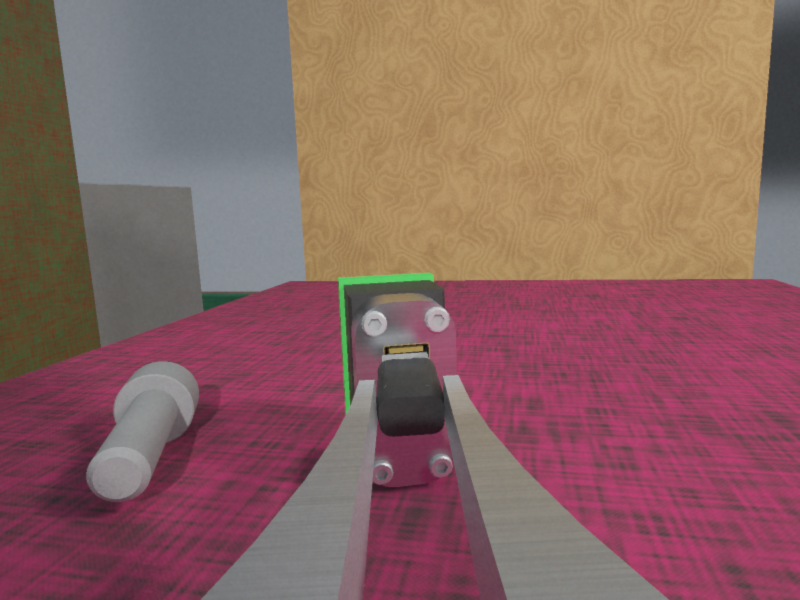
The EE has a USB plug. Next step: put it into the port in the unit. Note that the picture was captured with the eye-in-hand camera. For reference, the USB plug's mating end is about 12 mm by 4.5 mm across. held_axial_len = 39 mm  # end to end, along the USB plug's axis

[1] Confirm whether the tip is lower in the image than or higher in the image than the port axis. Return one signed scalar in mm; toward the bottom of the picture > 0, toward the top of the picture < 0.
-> 0.3
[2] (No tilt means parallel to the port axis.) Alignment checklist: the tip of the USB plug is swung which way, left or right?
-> right
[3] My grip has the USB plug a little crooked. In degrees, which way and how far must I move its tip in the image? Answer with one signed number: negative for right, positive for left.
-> 7.8°
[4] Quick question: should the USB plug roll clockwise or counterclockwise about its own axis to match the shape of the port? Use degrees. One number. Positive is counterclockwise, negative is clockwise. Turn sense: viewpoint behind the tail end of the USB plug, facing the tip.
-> -1.3
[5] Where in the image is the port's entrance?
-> (406, 353)
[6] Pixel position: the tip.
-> (405, 361)
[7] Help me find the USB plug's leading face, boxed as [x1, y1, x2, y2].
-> [382, 351, 427, 371]
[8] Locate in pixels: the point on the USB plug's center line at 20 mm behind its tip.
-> (407, 385)
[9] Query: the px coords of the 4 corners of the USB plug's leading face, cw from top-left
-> (382, 354), (426, 351), (427, 368), (383, 371)
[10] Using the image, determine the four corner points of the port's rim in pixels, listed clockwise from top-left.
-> (384, 346), (428, 343), (429, 360), (384, 364)
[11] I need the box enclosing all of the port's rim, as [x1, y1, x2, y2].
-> [384, 343, 429, 364]
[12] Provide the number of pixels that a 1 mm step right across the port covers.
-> 3.5
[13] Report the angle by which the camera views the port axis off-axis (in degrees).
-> 18.3°
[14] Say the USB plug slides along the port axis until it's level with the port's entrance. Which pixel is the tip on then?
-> (401, 355)
